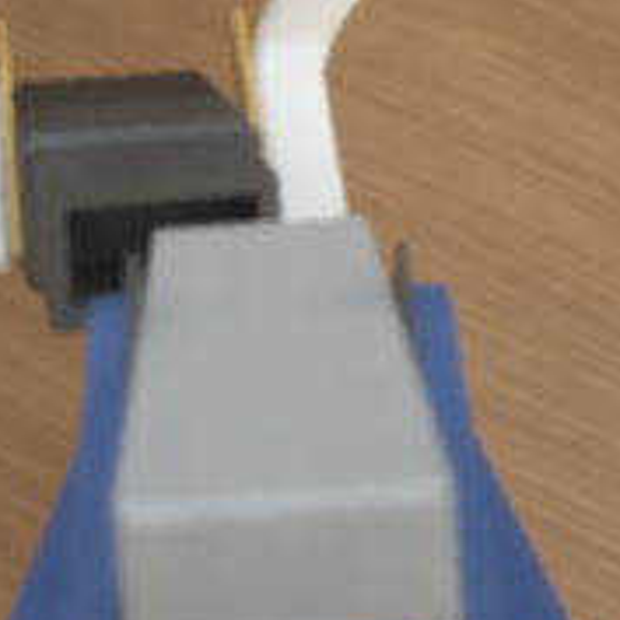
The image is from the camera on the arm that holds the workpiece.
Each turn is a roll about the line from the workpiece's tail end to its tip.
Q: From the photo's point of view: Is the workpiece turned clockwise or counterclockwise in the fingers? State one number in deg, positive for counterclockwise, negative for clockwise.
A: 2
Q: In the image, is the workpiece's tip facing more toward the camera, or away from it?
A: away
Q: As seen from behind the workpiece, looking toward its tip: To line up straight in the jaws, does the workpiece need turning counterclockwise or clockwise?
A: clockwise
